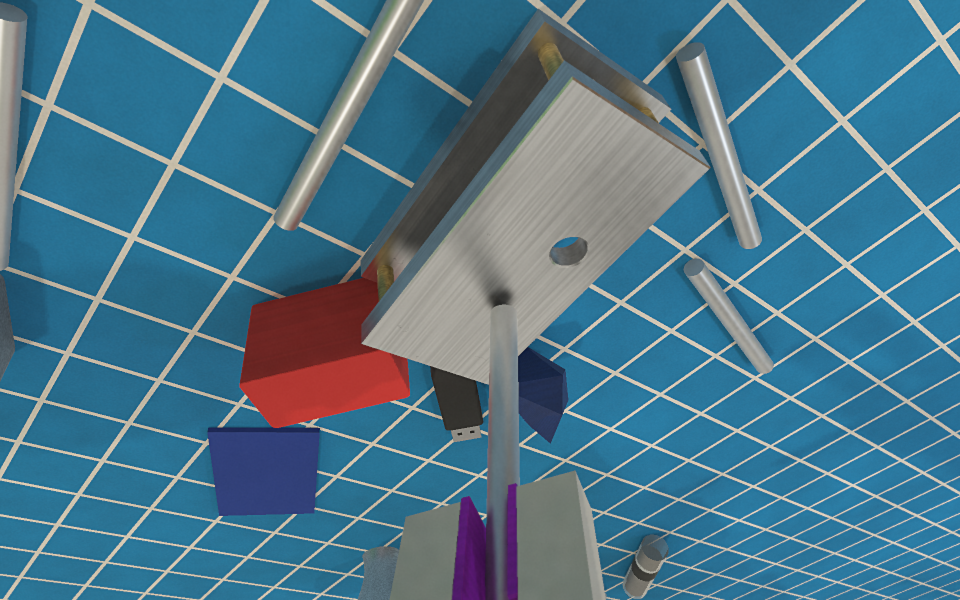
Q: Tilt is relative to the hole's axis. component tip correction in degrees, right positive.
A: -10

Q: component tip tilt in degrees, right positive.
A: 10

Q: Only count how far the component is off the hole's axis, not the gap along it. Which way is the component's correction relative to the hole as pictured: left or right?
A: Right

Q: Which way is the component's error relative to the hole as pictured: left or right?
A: Left

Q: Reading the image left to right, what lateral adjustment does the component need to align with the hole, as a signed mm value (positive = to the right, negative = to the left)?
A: +20.8 mm

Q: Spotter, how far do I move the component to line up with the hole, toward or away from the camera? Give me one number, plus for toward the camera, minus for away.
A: +12.5 mm
